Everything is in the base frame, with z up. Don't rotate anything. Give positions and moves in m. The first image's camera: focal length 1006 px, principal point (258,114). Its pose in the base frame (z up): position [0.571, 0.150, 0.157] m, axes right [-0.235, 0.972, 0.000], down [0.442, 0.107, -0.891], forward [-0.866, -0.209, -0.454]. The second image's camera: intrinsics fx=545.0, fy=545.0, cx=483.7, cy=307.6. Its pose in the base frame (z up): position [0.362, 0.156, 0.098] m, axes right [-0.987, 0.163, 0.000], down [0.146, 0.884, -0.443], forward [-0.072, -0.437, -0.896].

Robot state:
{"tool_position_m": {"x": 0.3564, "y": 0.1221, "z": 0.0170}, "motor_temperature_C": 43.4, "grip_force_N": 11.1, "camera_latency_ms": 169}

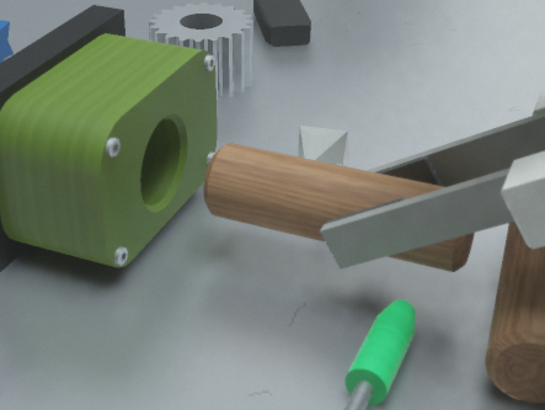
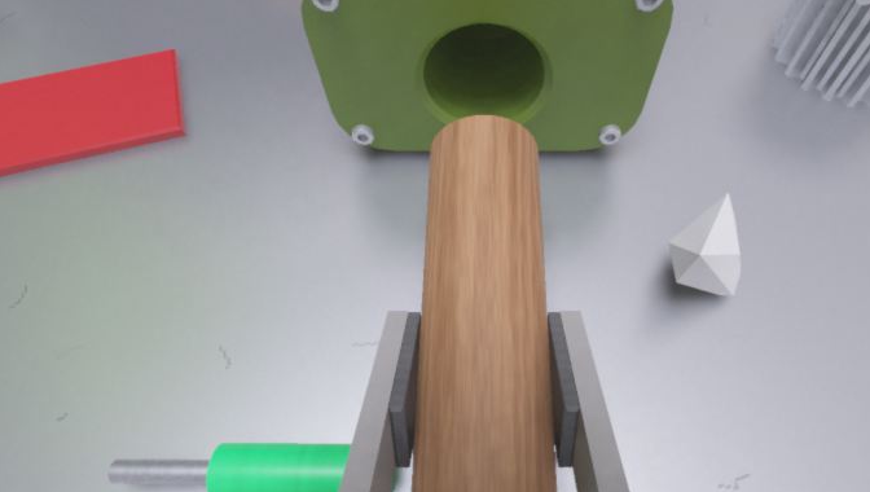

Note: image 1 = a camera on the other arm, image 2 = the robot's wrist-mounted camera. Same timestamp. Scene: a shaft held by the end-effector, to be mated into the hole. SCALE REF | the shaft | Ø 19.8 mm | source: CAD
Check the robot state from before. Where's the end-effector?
{"x": 0.3564, "y": 0.1221, "z": 0.0170}
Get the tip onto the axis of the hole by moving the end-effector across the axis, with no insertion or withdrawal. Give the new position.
{"x": 0.3564, "y": 0.1221, "z": 0.0181}
